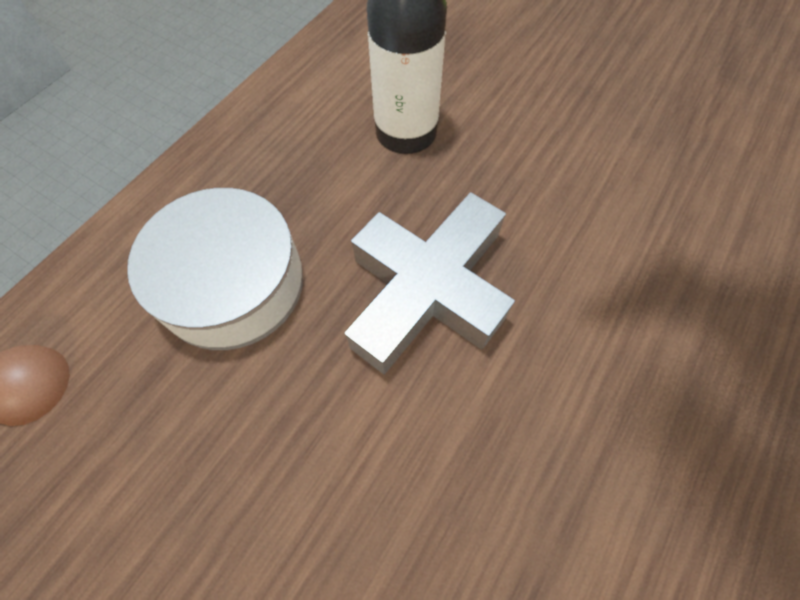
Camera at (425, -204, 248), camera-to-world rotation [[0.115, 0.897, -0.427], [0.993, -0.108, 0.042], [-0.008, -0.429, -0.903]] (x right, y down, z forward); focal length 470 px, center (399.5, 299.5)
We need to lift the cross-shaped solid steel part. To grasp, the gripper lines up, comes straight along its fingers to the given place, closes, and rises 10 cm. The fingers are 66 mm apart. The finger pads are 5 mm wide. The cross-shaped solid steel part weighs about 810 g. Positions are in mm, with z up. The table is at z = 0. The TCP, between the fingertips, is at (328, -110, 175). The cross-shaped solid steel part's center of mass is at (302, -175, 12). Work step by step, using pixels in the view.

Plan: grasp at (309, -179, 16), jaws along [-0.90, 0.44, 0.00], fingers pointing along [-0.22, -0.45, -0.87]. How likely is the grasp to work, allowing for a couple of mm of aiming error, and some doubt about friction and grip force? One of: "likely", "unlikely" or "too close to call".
Open fingertips: (404, 339) and (442, 239)
Their height above the table: 16 mm
Way in: a finger hits the cross-shaped solid steel part at (458, 228).
Answer: unlikely
